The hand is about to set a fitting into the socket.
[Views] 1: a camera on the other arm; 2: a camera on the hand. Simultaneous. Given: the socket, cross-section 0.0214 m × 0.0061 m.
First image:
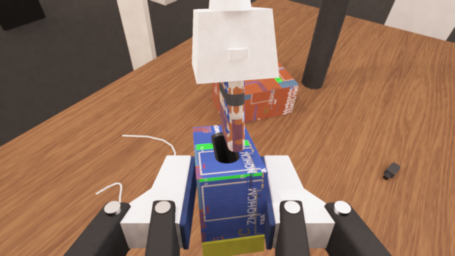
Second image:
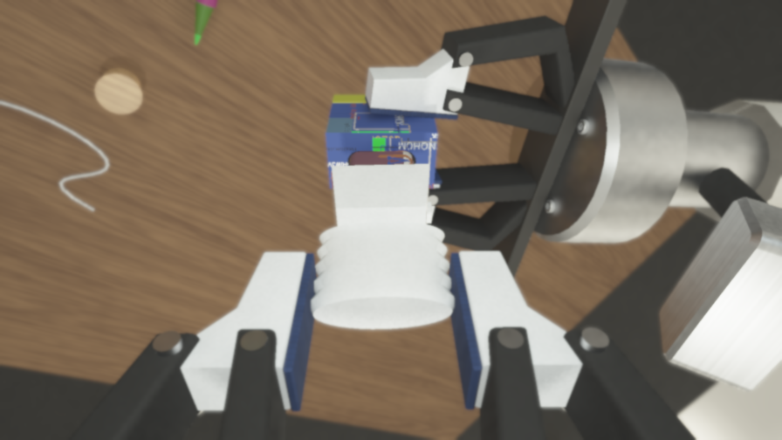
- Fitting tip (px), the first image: (232, 137)
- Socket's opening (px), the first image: (224, 146)
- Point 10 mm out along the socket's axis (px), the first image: (223, 120)
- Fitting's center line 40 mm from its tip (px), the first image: (228, 16)
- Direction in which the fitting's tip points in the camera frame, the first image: [0.03, 0.90, 0.43]
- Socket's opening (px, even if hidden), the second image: (381, 161)
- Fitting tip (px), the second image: (381, 158)
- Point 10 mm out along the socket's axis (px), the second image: (381, 176)
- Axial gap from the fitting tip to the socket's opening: 0.29 cm
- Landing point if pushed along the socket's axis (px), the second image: (381, 154)
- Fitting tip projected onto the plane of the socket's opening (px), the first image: (232, 145)

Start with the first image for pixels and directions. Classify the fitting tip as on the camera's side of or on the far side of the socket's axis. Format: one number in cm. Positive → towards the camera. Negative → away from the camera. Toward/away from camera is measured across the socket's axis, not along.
-0.06

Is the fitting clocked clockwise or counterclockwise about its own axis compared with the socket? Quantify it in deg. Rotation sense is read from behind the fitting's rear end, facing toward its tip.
Counterclockwise, 1°
